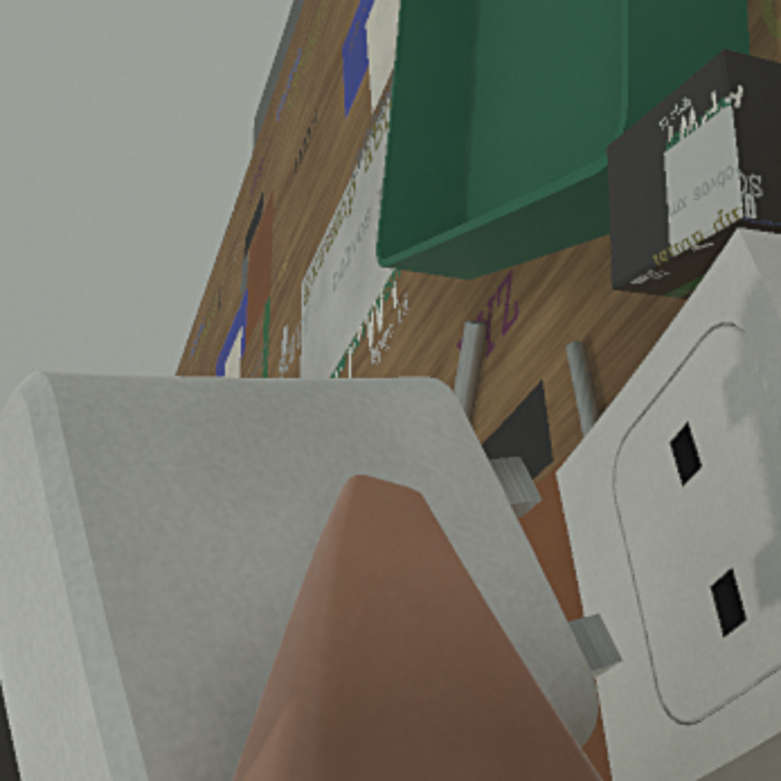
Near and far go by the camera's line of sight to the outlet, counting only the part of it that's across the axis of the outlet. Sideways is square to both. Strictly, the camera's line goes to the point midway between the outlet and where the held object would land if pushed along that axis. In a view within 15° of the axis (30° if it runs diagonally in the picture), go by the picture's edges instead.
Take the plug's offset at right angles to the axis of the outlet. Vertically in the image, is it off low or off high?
Low

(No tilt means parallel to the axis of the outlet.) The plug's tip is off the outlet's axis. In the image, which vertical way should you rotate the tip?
Down

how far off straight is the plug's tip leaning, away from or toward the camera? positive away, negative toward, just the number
+20°

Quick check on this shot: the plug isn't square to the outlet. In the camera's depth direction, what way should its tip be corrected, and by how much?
Toward the camera, 20°
